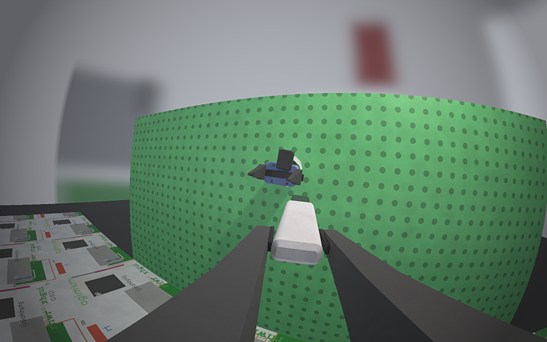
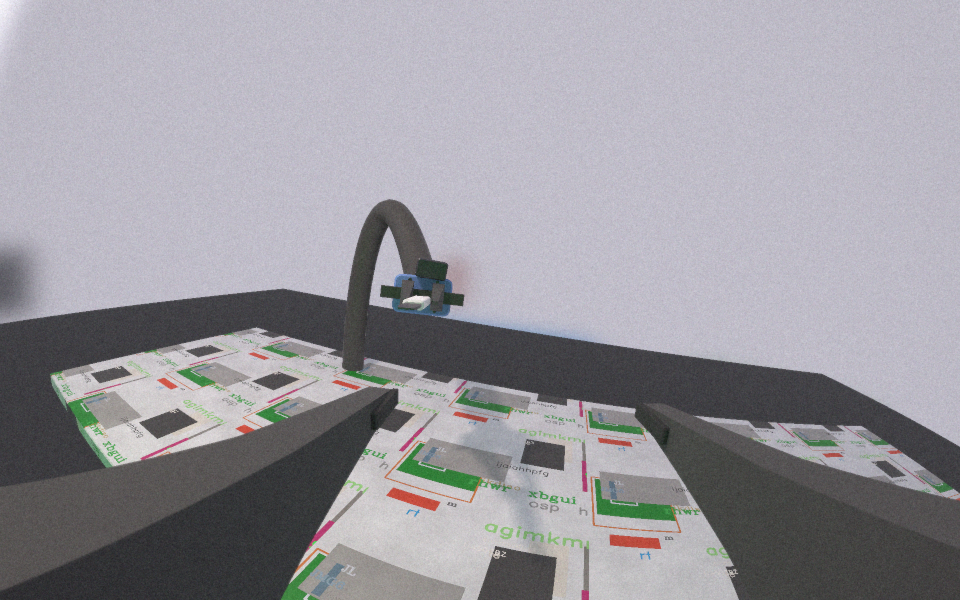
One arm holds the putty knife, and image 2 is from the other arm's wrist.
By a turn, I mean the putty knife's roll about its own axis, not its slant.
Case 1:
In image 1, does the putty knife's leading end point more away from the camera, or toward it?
Away
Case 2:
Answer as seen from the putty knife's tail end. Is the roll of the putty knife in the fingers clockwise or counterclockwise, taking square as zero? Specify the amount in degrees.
Clockwise, 2°
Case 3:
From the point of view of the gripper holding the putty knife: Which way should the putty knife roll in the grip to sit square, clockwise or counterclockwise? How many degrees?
Counterclockwise, 2°
